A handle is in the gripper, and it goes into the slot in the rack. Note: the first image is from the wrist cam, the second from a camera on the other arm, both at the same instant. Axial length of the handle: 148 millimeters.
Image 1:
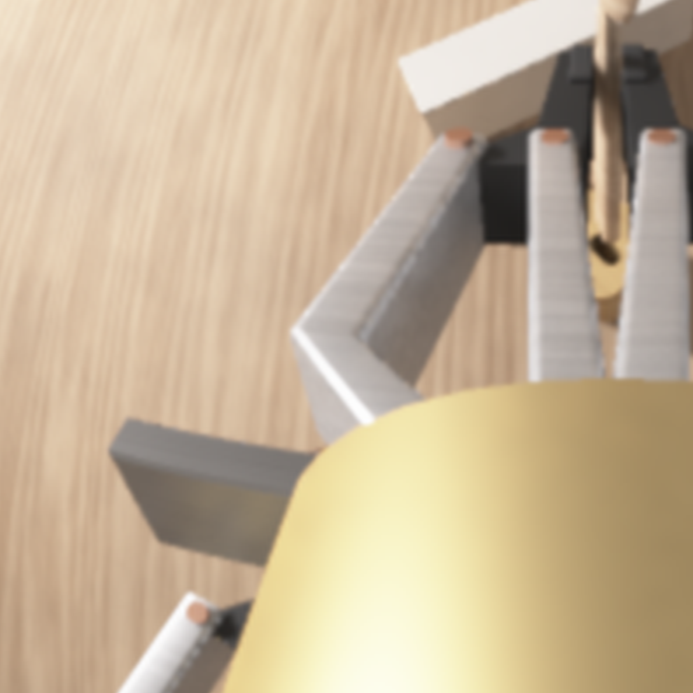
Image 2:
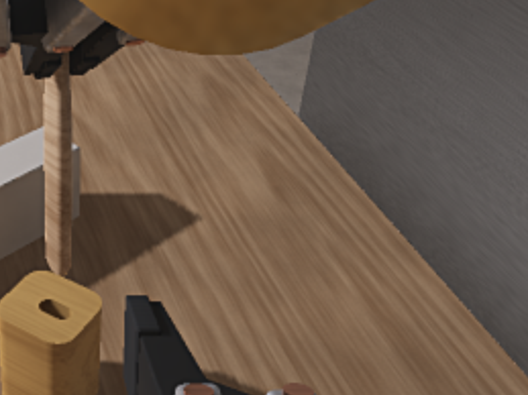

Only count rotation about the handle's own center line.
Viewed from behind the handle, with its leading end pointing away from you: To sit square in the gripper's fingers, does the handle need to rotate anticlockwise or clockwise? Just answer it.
Clockwise
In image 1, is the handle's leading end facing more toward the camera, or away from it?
Away
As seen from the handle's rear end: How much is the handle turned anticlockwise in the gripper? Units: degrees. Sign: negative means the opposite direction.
20
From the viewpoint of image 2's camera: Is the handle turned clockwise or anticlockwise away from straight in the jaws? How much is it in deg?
20 degrees anticlockwise
